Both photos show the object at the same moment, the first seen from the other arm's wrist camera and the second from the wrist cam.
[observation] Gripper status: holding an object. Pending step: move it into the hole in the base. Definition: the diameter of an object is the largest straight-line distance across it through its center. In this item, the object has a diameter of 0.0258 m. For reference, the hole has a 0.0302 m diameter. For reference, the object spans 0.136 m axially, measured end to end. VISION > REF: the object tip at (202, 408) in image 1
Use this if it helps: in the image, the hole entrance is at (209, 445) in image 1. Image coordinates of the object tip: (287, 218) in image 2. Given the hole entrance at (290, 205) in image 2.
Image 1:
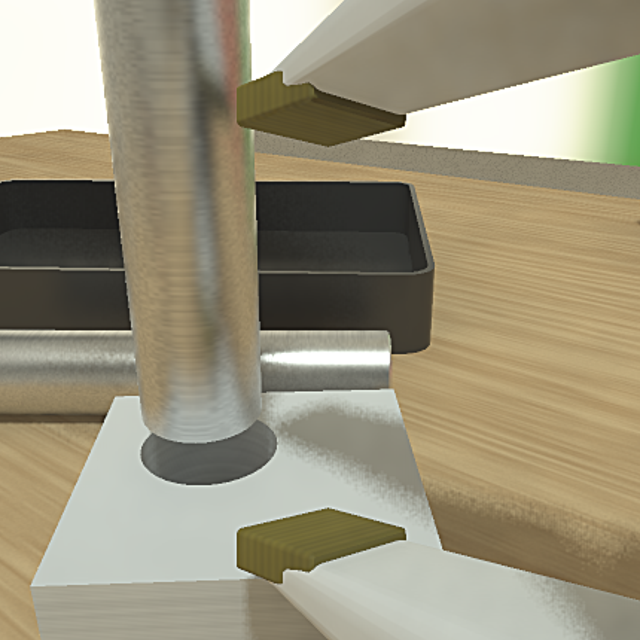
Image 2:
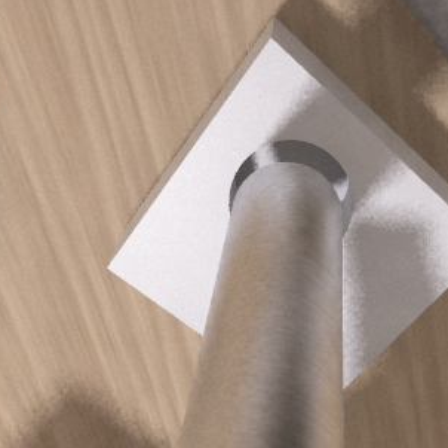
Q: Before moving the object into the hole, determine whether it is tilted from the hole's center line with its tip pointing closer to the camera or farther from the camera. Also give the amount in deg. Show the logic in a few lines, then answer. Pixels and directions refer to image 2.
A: If it were straight, the object would be seen about 21° from end-on
It's seen about 24° from end-on
Its back end leans 24 - 21 = 3° farther from the camera, so its tip points closer to the camera
=> closer, 3°
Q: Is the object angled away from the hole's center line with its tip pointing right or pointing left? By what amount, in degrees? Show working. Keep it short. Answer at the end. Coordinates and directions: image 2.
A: Tip at (287, 218)
50 mm back along its center line: (274, 335)
If it were straight, that would be at (282, 321)
The difference has a component of 7.4 px left
At about 5.36 px/mm, that's 7.4 / 5.36 = 1.4 mm
Its back end leans asin(1.4 / 50) = 2° that way, so its tip points right
=> right, 2°
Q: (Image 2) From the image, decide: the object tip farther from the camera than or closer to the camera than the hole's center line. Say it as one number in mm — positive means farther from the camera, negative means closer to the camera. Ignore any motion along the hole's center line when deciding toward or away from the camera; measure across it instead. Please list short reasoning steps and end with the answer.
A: Image 2: tip at (287, 218), hole at (290, 205)
Image 1: tip at (202, 408), hole at (209, 445)
Let g be the gap along the axis, d the offset away from image 2's camera, and s the offset to the right in image 2
s ≈ -0.8 mm
In image 2 it looks 2.8 mm out along the axis: 0.35 g + 0.94 d + 0.01 s = 2.8
In image 1 it looks 8.2 mm out along the axis: 0.85 g - 0.45 d + 0.26 s = 8.2
Solving: g = 9.6 mm, d = -0.6 mm
=> -0.6
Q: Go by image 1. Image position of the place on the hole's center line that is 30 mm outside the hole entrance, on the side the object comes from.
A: (200, 321)
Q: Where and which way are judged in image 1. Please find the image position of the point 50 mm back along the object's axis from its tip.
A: (185, 181)
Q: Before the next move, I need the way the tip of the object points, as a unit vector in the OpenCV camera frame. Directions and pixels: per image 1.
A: [-0.01, 0.90, 0.44]
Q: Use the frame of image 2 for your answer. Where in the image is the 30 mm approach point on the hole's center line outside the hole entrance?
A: (288, 257)
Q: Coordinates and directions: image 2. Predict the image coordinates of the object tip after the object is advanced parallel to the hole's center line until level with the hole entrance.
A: (287, 203)
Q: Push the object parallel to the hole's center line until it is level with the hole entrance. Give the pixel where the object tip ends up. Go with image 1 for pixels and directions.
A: (205, 446)
